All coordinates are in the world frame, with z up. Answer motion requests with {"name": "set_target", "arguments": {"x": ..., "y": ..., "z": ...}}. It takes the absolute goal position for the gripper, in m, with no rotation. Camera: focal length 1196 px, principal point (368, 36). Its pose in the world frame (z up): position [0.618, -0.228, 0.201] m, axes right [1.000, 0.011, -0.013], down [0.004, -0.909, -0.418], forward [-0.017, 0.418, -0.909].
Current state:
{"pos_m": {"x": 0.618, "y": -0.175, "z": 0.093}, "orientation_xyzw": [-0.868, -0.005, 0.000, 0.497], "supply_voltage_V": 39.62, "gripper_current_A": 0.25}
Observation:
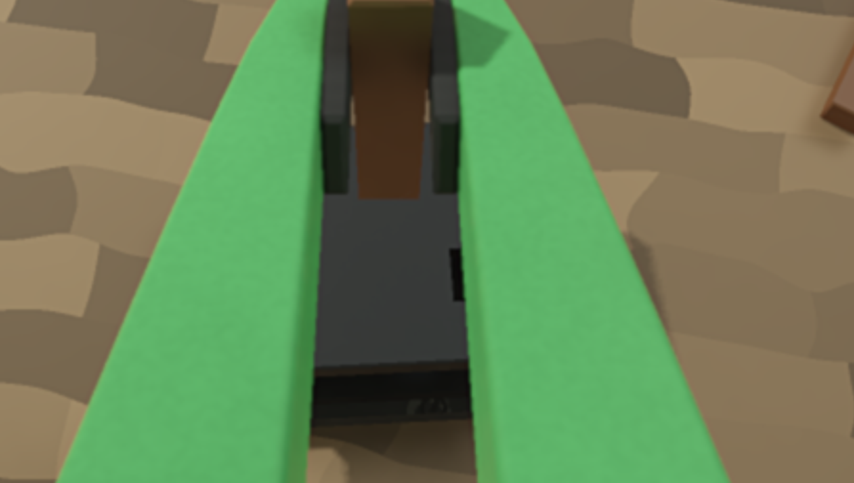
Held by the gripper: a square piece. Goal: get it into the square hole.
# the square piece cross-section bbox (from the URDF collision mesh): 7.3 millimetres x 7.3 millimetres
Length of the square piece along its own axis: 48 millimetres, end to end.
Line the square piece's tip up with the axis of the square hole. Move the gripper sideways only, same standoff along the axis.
{"name": "set_target", "arguments": {"x": 0.631, "y": -0.175, "z": 0.093}}
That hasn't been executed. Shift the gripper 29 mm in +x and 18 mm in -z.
{"name": "set_target", "arguments": {"x": 0.647, "y": -0.175, "z": 0.075}}
